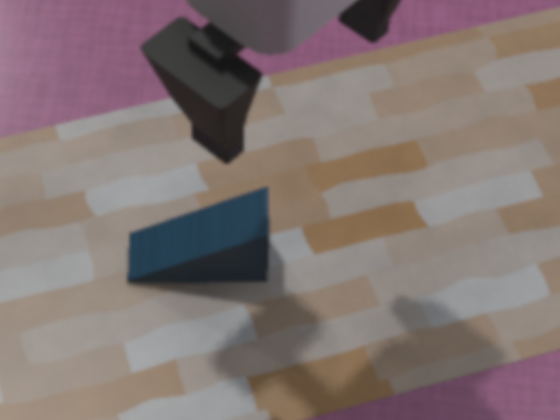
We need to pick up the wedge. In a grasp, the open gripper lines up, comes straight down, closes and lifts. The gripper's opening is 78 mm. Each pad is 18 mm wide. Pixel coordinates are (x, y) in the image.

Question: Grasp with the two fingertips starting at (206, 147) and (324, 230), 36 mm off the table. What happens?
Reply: It slips out as the fingers close.
